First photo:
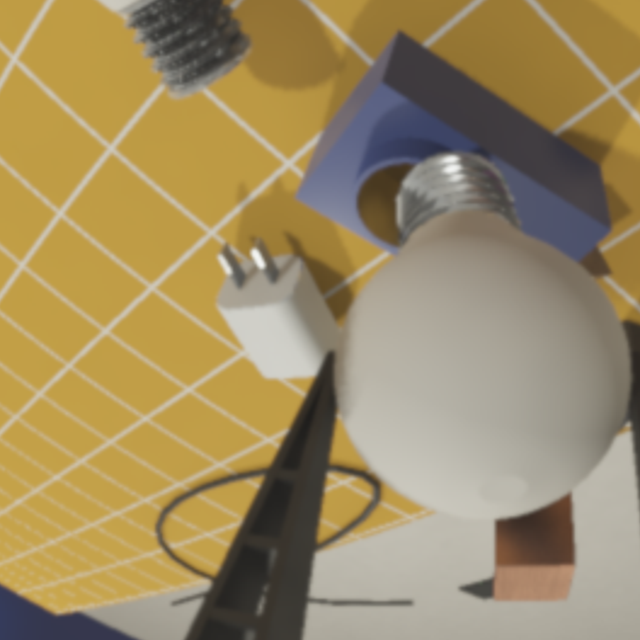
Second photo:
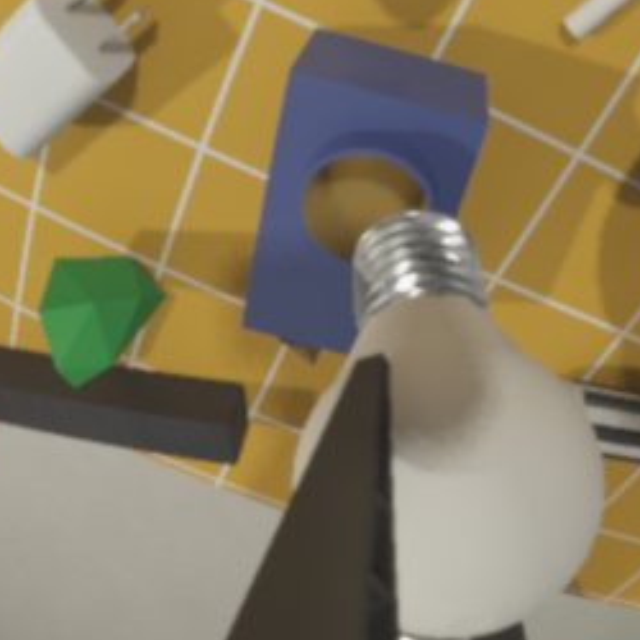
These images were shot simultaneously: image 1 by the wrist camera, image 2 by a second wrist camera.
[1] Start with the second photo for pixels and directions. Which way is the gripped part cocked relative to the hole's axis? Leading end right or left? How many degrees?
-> 10 degrees left
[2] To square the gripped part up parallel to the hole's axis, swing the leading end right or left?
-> right
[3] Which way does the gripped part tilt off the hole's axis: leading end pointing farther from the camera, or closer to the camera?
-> closer
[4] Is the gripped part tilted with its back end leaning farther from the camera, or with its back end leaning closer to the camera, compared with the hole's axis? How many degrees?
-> 4 degrees farther
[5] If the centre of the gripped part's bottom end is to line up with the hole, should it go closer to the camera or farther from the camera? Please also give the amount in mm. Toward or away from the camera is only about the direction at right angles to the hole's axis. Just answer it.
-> 5.6 mm closer
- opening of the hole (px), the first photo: [411, 208]
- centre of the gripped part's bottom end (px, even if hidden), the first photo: [454, 199]
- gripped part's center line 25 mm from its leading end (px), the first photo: [464, 264]
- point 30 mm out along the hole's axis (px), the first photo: [395, 297]
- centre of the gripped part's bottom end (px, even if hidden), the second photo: [414, 257]
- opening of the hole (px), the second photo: [365, 212]
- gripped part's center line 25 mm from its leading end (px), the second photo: [427, 344]
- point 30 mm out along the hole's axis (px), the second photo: [345, 300]
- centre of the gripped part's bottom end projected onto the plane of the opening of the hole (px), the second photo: [416, 243]
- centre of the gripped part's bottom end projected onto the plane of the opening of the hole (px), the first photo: [455, 186]
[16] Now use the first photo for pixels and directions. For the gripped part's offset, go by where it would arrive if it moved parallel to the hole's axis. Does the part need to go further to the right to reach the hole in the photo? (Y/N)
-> N
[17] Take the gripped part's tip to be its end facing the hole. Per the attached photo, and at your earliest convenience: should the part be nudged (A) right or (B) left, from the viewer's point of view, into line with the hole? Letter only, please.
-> B
